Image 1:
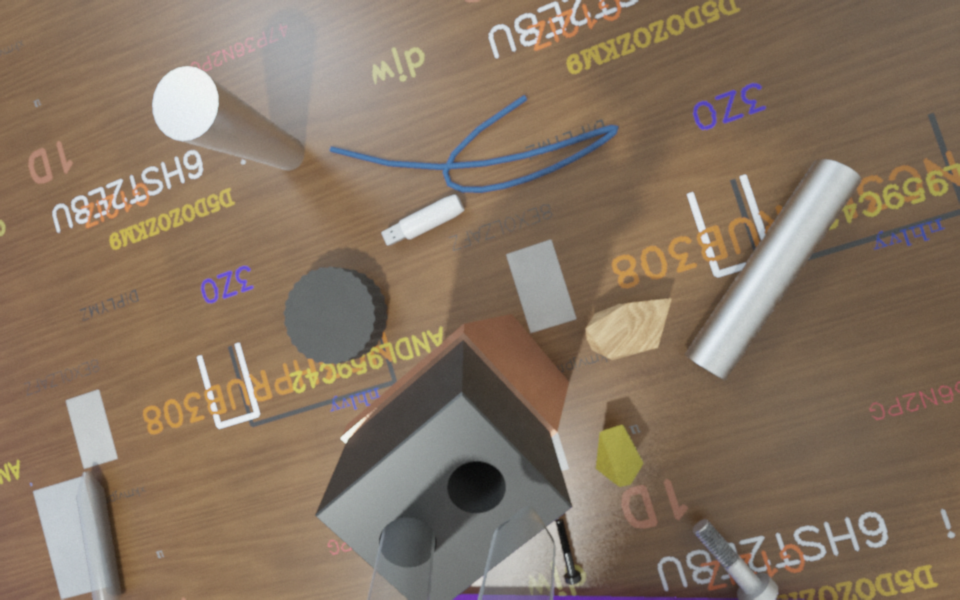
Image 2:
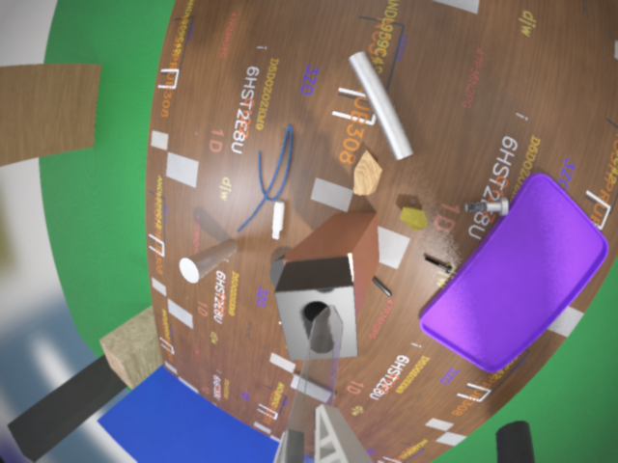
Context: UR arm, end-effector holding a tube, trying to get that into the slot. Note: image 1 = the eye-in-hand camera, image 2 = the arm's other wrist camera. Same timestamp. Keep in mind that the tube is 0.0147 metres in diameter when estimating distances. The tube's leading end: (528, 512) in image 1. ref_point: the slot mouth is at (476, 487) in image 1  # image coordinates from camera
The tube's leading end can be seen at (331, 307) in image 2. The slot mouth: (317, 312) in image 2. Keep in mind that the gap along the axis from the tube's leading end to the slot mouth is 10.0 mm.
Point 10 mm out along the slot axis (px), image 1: (477, 509)
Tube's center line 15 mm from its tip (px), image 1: (522, 551)
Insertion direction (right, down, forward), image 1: [-0.02, -0.24, 0.97]
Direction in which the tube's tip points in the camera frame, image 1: [0.17, -0.23, 0.96]
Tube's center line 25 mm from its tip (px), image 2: (325, 342)
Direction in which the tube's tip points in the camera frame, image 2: [0.18, -0.43, 0.89]
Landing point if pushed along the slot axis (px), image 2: (331, 297)
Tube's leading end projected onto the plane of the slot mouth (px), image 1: (524, 490)

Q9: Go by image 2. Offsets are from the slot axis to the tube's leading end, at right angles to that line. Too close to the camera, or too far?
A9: Too close.

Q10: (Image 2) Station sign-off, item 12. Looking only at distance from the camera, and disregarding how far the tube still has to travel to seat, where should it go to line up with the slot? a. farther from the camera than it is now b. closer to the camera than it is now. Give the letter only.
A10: a

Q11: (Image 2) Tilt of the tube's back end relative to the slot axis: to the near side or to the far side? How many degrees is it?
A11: 9 degrees to the far side

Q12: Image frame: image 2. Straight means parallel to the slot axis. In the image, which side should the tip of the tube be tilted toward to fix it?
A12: Left

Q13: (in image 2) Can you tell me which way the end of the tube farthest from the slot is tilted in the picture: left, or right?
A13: Left
